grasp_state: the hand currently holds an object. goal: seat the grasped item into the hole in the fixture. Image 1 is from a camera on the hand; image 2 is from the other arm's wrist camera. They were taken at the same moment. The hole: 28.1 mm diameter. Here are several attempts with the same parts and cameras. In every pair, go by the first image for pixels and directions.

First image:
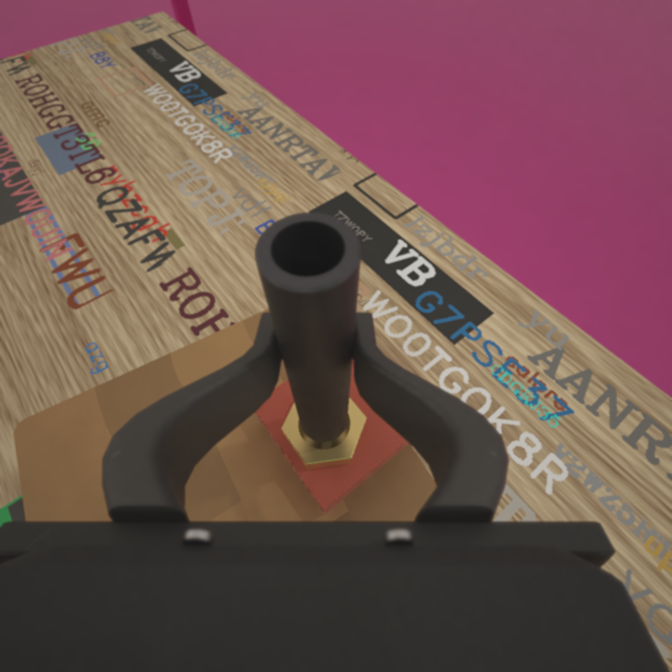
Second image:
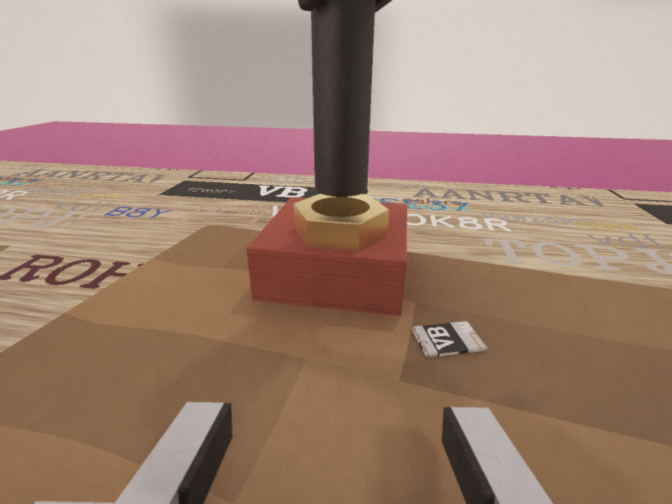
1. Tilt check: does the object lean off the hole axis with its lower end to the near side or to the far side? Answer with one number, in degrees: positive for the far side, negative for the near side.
0.0

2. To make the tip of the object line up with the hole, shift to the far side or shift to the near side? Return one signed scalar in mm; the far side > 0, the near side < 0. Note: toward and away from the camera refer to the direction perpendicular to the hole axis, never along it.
0.3

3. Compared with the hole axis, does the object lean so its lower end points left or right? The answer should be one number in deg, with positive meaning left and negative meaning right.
0.0

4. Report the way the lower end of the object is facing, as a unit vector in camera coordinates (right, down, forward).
[0.00, 0.50, 0.87]

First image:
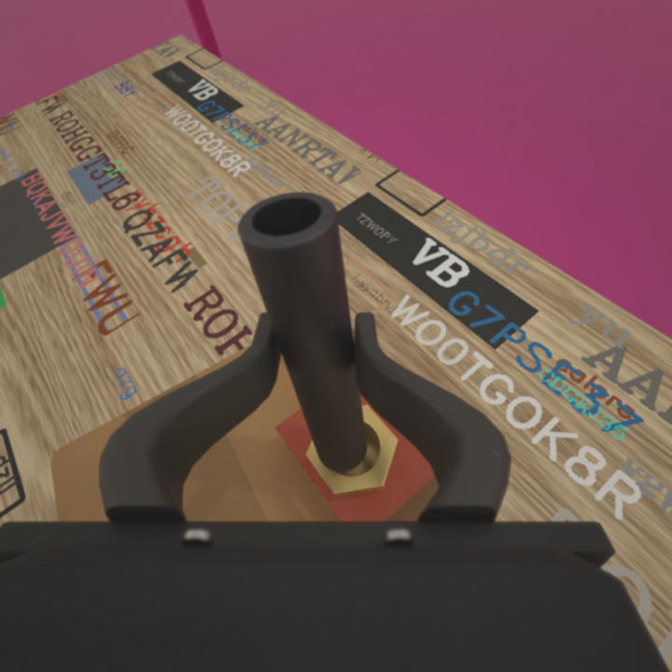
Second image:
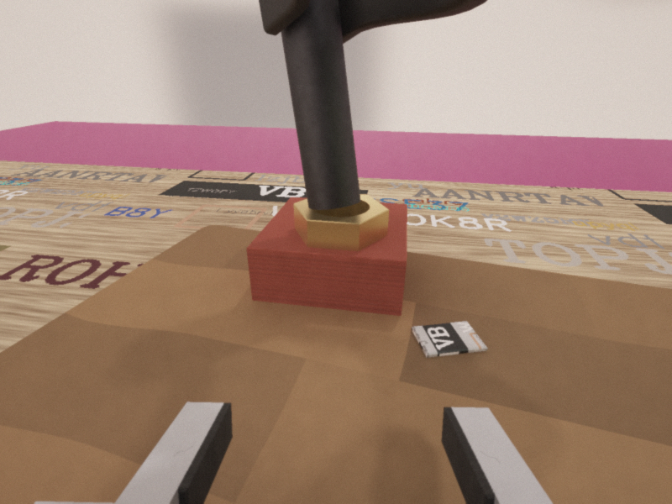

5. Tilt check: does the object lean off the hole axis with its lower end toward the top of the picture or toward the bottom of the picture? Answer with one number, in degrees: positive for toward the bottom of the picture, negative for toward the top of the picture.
11.7

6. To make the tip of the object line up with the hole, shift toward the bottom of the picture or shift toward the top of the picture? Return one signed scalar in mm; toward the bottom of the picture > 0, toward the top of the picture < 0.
-0.7

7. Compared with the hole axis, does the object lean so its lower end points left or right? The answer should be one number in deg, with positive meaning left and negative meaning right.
0.0

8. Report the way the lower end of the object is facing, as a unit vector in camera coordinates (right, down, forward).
[0.12, 0.67, 0.74]

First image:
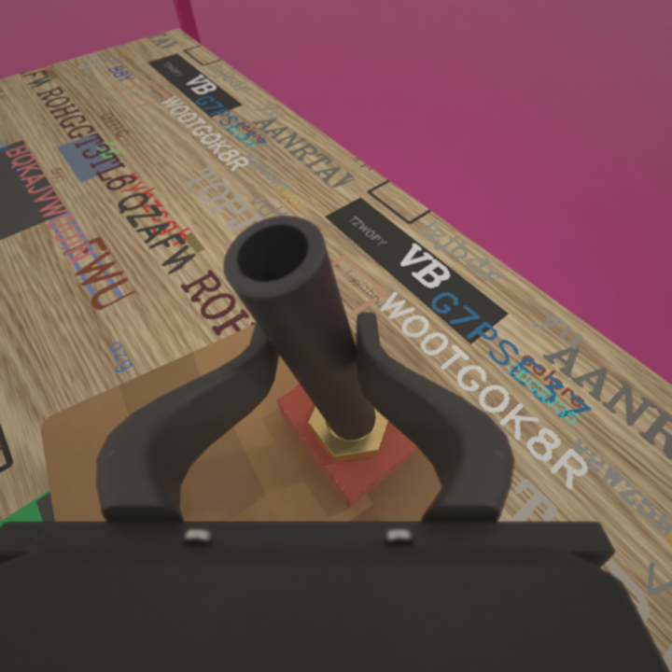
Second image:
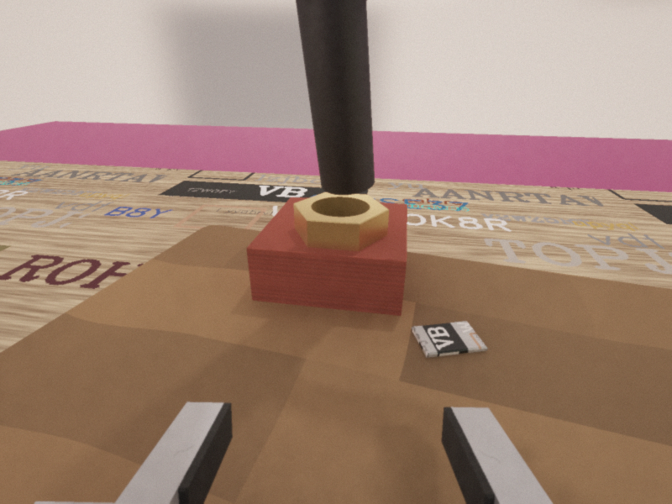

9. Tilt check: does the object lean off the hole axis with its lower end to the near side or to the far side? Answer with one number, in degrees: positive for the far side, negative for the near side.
3.5

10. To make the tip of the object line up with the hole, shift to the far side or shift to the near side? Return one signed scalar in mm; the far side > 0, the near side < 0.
4.4

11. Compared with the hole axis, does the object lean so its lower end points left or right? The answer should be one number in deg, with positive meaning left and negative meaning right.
-10.2

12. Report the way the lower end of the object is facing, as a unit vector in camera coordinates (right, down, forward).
[0.18, 0.48, 0.86]

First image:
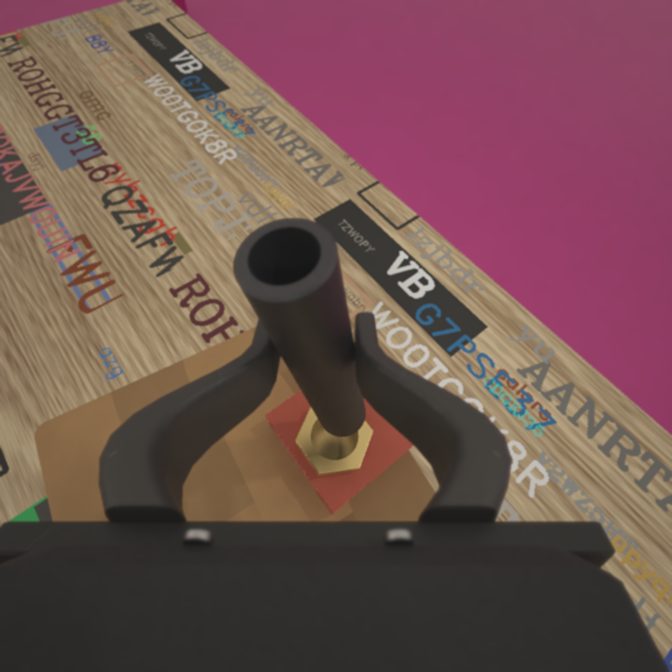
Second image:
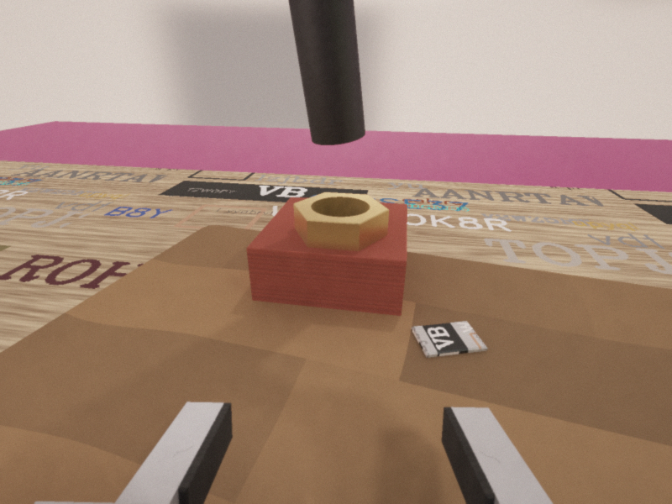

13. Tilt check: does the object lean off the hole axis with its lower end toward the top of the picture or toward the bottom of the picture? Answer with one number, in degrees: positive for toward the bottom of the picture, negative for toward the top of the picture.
1.1

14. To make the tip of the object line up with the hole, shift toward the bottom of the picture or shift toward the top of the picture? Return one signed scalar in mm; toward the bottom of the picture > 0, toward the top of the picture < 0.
4.5

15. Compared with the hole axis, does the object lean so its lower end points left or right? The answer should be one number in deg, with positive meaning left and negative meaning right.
-9.6

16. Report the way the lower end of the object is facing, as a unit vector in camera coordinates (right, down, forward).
[0.12, 0.47, 0.88]

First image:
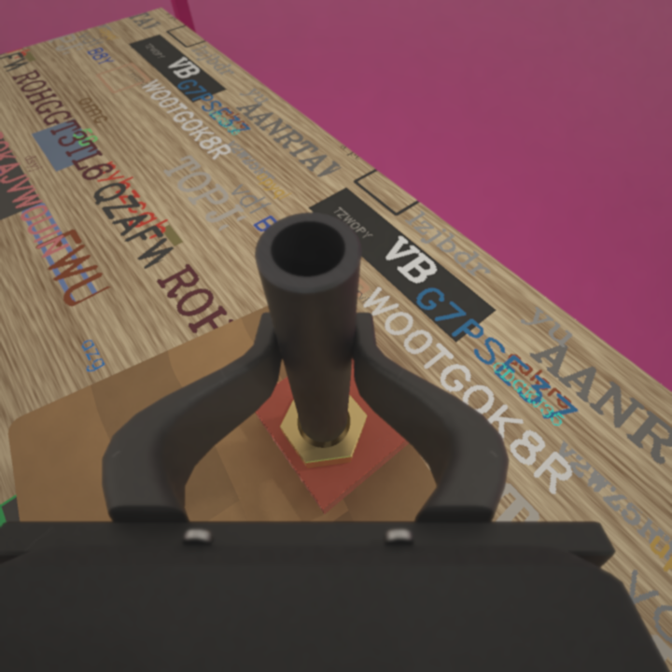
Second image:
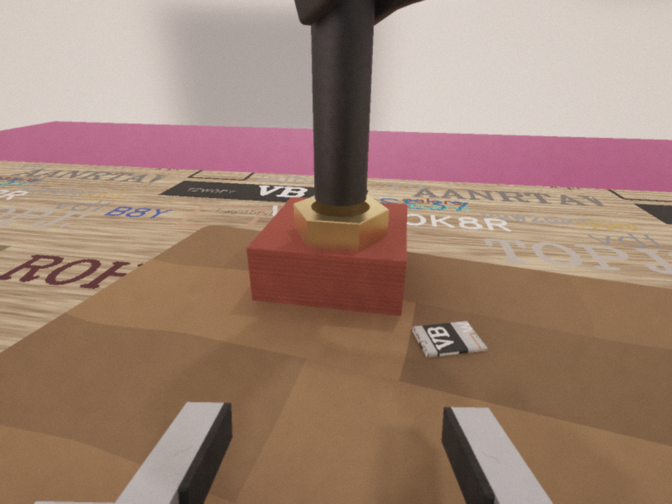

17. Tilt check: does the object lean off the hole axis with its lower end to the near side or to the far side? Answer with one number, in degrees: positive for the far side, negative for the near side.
0.0

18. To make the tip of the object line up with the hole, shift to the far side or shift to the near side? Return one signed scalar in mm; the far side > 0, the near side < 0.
0.0

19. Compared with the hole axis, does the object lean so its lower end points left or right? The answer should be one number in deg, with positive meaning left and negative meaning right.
0.0

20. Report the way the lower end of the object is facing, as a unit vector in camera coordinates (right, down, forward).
[0.00, 0.50, 0.87]

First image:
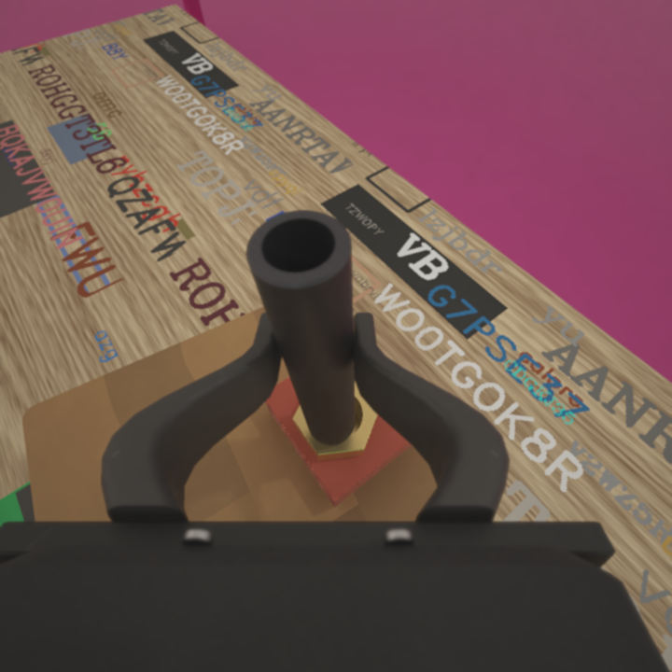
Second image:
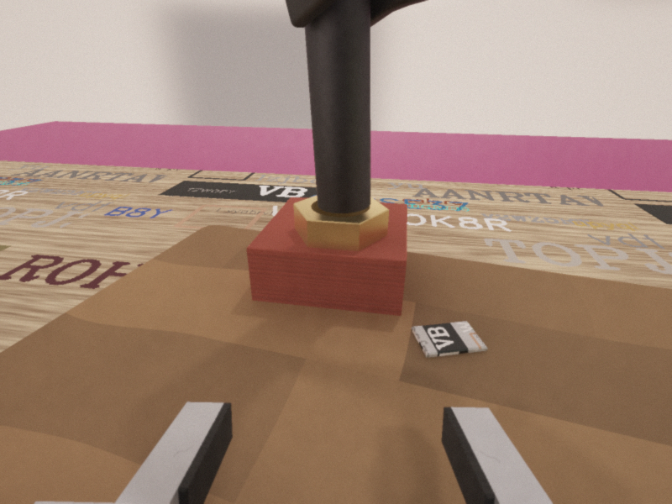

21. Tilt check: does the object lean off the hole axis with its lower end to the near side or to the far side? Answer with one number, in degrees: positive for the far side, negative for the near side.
-1.2

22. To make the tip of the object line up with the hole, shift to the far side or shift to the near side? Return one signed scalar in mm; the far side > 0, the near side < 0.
5.0

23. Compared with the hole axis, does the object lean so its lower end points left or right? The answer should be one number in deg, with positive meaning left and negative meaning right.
-2.9

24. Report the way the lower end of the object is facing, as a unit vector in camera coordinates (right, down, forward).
[0.05, 0.52, 0.85]
